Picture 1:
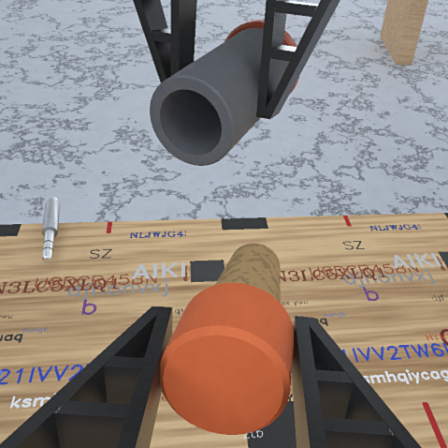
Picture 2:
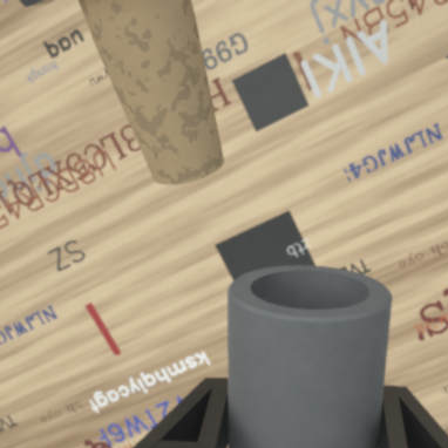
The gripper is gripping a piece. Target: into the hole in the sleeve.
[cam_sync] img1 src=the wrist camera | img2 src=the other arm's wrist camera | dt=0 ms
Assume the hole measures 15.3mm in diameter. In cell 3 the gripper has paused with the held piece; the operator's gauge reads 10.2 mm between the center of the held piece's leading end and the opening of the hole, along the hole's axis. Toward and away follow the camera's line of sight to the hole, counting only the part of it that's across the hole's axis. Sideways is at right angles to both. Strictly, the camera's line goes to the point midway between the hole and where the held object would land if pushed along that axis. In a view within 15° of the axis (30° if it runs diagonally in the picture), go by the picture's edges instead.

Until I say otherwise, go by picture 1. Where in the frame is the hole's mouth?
(190, 123)
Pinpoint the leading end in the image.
(254, 266)
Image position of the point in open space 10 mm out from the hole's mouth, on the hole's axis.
(168, 141)
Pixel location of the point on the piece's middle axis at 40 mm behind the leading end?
(226, 373)
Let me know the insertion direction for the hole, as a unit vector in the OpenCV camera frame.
[0.36, -0.56, 0.74]
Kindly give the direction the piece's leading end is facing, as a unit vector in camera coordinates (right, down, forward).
[0.12, -0.40, 0.91]
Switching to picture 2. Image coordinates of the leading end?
(189, 169)
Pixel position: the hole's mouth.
(310, 288)
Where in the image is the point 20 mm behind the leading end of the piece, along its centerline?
(148, 38)
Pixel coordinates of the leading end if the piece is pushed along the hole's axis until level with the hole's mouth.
(190, 230)
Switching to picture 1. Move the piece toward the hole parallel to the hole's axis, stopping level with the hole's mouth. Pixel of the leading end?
(269, 242)
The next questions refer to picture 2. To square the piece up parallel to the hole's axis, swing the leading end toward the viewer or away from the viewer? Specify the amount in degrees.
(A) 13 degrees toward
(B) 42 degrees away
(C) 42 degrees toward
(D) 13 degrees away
A
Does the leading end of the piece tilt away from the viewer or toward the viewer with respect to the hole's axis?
Away
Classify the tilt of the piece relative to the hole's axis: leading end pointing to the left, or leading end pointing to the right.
Right
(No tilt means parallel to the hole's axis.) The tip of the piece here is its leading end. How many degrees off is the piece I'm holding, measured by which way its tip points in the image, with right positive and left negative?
14°
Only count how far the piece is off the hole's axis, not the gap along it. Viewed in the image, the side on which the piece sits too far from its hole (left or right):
Left
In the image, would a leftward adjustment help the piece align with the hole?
No
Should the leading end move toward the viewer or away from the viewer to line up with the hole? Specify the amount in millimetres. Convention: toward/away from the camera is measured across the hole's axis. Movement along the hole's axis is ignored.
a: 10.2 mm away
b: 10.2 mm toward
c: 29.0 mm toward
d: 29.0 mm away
c
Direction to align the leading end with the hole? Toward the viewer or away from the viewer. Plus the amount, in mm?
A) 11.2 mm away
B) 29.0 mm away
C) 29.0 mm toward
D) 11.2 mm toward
C
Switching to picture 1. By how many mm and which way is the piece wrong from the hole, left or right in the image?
31.7 mm right
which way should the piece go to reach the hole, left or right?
left
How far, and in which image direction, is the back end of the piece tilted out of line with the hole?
3° to the right
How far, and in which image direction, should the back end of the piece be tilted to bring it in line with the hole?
3° to the left
